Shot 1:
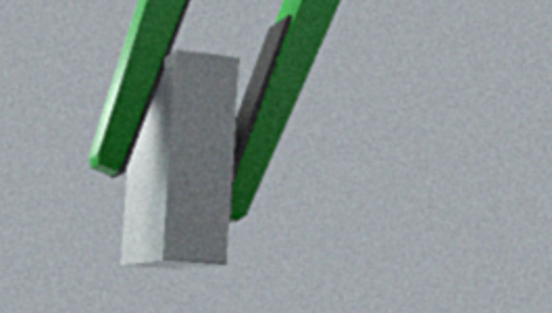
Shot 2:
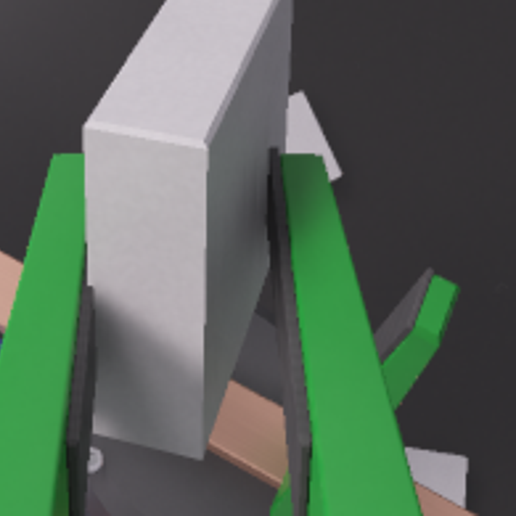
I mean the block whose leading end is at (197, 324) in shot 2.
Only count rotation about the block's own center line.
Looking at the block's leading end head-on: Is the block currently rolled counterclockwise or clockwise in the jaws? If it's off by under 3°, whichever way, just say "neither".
Counterclockwise
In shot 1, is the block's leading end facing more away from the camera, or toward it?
Toward
